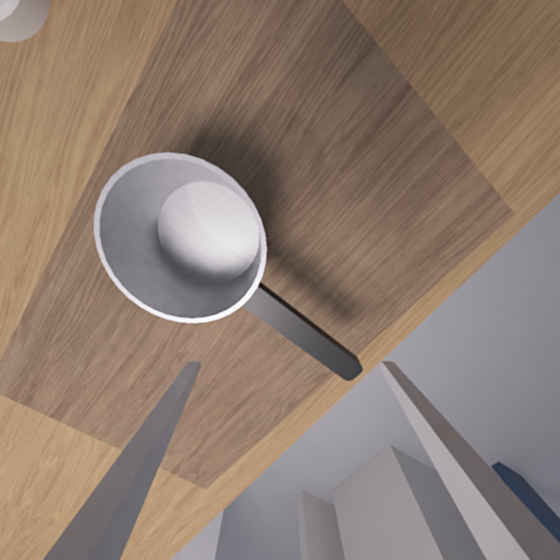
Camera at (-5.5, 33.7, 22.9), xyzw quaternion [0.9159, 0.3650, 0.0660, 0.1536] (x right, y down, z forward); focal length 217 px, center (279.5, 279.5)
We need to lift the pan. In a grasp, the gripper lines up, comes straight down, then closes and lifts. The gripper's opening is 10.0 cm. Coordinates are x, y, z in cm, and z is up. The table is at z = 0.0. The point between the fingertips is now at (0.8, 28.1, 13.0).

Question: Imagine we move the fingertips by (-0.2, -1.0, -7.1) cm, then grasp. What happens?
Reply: A finger hits the pan on the way in.

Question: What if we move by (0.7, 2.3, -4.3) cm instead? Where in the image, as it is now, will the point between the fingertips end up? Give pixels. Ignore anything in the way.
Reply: (315, 309)

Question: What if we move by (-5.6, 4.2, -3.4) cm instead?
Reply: (269, 230)

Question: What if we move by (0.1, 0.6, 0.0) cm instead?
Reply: (300, 357)

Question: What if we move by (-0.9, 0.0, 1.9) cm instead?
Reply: (279, 381)

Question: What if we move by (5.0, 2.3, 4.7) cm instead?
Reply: (435, 486)

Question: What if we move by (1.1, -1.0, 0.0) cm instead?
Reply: (292, 384)

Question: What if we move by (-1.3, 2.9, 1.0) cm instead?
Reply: (314, 326)
